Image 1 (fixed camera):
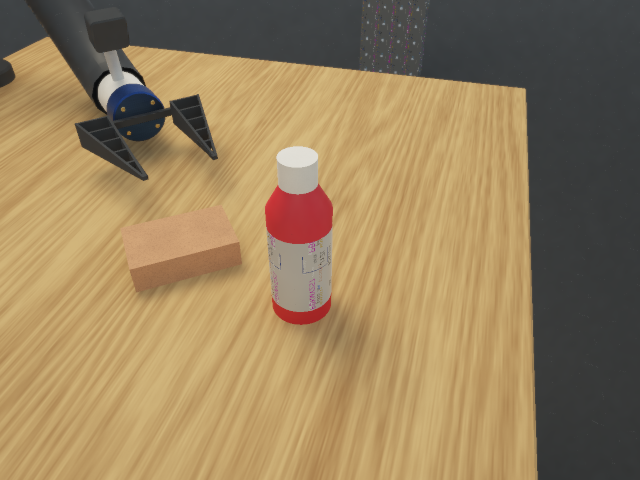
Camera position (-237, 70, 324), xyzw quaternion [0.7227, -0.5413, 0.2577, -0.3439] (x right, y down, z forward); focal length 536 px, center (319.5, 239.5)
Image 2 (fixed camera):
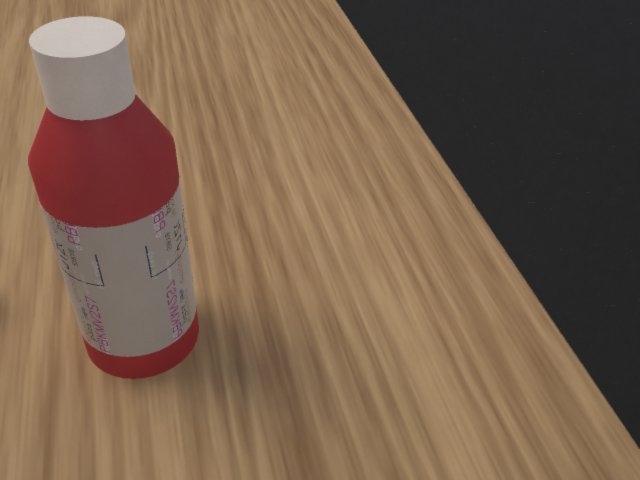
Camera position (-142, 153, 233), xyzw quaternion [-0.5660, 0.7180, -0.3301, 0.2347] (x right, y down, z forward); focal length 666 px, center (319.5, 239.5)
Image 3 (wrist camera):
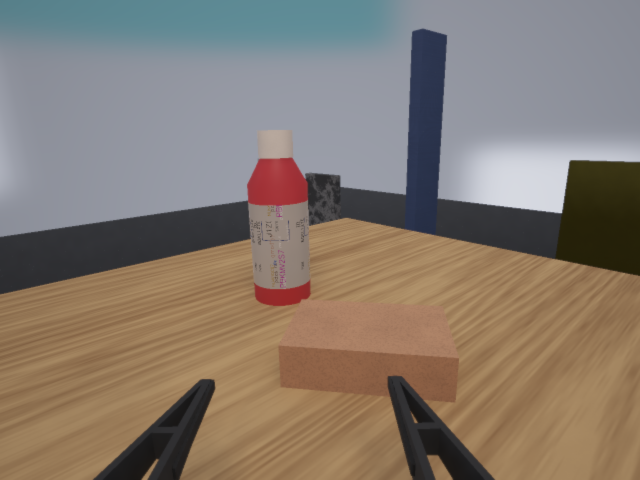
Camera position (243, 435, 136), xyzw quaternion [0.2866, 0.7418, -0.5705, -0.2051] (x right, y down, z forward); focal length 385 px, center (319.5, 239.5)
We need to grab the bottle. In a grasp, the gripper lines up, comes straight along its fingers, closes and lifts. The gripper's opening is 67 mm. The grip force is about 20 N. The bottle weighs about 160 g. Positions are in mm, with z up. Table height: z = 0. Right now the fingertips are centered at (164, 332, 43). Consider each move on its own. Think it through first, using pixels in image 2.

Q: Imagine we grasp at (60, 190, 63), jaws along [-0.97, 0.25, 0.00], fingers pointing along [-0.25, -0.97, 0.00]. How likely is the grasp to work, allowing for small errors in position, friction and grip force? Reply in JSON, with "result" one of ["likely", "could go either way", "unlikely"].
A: Open fingertips: (47, 298) and (97, 179)
Their height above the table: 63 mm
Way in: clear.
The fingers overlap it by 9 mm from their tips.
They meet a corner or a slope.
That's too steep for friction to hold.
Answer: {"result": "unlikely"}

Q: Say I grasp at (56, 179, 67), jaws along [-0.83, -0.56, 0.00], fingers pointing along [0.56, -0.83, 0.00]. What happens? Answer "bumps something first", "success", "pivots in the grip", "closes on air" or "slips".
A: Open fingertips: (53, 189) and (162, 273)
Their height above the table: 67 mm
Way in: clear.
The fingers overlap it by 18 mm from their tips.
Width at the pads: 46 mm
Once gripped, the pads press on it about 20° from head-on.
Weight: about 160 g
Center of mass: (121, 232)
The pads can hold that.
Answer: success

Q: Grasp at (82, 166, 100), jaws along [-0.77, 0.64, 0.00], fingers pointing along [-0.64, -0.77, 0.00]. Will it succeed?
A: Open fingertips: (60, 158) and (175, 72)
Their height above the table: 100 mm
Way in: a finger hits the bottle at (30, 152).
Answer: No

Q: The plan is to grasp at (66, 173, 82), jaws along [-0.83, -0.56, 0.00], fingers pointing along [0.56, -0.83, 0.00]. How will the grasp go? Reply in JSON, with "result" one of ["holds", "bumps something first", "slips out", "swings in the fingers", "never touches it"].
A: Open fingertips: (60, 142) and (169, 219)
Their height above the table: 82 mm
Way in: clear.
The fingers overlap it by 28 mm from their tips.
Width at the pads: 49 mm
Once gripped, the pads press on it head-on.
Weight: about 160 g
Center of mass: (121, 232)
The pads can hold that.
Answer: {"result": "holds"}

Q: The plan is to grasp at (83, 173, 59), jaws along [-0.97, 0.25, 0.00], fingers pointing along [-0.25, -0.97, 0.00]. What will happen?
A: Open fingertips: (100, 254) and (137, 151)
Their height above the table: 59 mm
Way in: a finger hits the bottle at (57, 250).
Answer: A finger hits the bottle on the way in.
